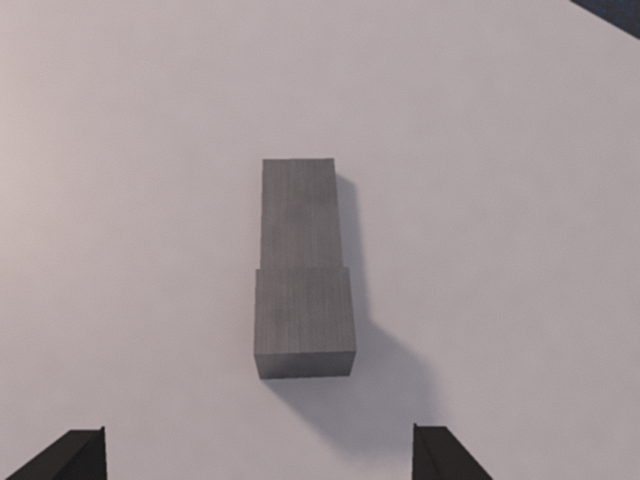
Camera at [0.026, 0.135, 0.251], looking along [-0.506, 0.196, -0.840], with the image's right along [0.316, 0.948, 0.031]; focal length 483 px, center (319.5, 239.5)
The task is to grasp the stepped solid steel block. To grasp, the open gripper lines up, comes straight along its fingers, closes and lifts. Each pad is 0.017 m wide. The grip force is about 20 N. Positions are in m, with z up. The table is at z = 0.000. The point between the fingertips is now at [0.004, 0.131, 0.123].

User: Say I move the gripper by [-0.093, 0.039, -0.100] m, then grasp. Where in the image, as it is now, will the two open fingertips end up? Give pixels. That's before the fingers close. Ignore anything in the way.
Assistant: [231, 282] and [371, 282]

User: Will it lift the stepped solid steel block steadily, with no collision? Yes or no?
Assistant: Yes

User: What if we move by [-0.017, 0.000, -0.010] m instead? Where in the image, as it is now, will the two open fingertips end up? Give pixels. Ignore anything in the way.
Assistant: [113, 401] and [380, 399]

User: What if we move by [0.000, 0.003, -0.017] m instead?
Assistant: [141, 465] and [411, 462]
